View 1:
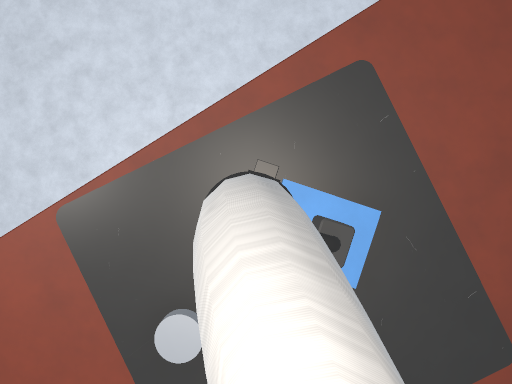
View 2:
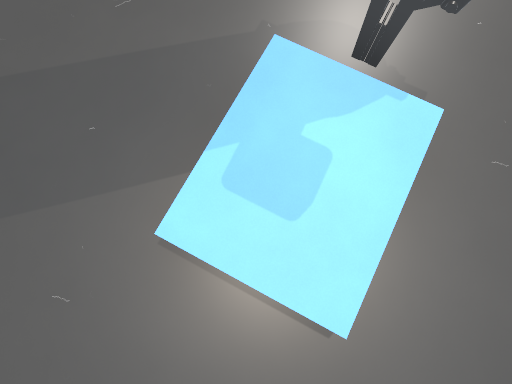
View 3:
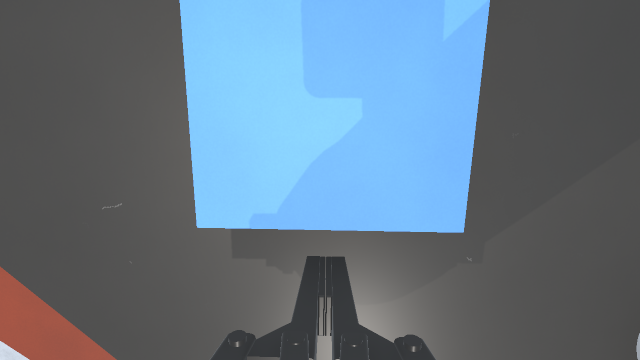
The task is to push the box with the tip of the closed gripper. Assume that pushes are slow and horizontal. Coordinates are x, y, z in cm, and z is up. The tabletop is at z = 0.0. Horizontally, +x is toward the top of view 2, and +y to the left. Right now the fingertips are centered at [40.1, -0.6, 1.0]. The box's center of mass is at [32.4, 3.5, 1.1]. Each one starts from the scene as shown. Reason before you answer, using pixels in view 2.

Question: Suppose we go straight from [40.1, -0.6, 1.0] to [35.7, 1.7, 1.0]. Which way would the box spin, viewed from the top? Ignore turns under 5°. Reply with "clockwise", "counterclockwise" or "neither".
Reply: Center of mass: [303, 175]
Path: [368, 51] to [333, 119]
Looking along the push, its line passes 0.1 cm left of the center of mass.
That leaves almost no lever to turn it.
Answer: neither

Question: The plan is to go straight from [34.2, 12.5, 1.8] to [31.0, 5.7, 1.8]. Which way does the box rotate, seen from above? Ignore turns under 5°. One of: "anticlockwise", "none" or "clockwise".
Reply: Center of mass: [303, 175]
Path: [132, 138] to [261, 197]
Looking along the push, its line passes 2.2 cm right of the center of mass.
Pushing on the right turns it counterclockwise.
Answer: anticlockwise

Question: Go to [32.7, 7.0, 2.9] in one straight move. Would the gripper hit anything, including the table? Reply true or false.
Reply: Path of the gripper's tip: [368, 51] to [234, 158]
Height above the table: 1.0 cm to 2.9 cm
After 1.8 cm, a finger hits the box at [340, 75].
Answer: true

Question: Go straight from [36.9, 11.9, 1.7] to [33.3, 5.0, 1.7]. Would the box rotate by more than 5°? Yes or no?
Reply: Center of mass: [303, 175]
Path: [147, 93] to [275, 156]
The line of the push goes through the center of mass.
That leaves almost no lever to turn it.
Answer: No

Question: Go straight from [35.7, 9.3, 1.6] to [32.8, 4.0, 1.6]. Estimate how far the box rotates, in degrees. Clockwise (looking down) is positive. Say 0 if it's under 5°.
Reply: Center of mass: [303, 175]
Path: [194, 115] to [295, 164]
Looking along the push, its line passes 0.1 cm left of the center of mass.
That leaves almost no lever to turn it.
Answer: 0
